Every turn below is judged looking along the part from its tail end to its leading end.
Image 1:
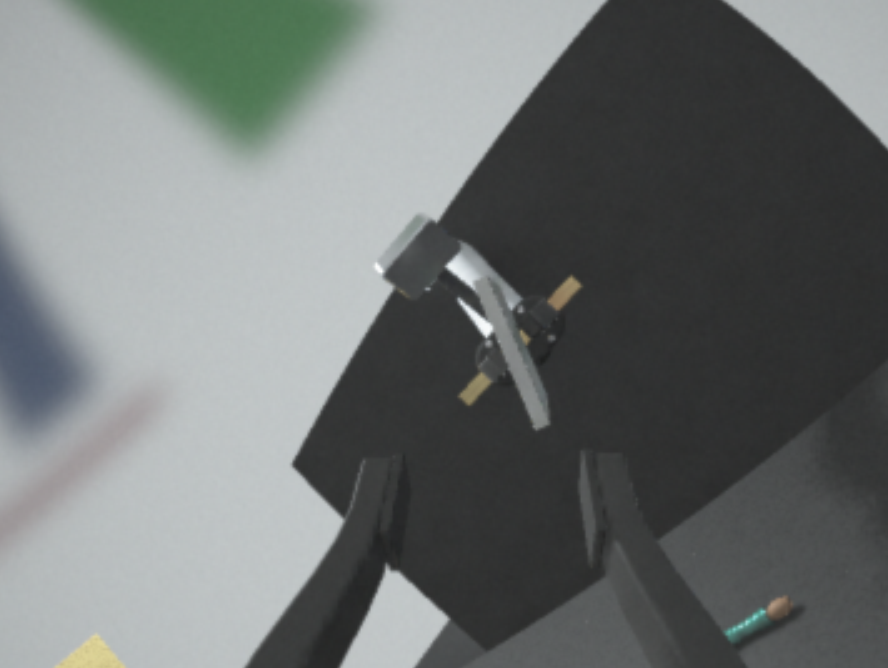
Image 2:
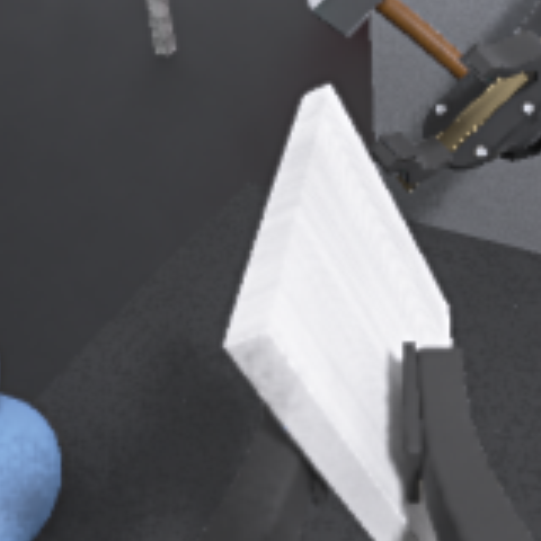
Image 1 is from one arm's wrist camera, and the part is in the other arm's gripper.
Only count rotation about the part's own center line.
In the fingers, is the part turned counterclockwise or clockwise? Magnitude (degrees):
Counterclockwise, 24 degrees

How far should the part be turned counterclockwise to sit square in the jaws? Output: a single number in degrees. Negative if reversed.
-24
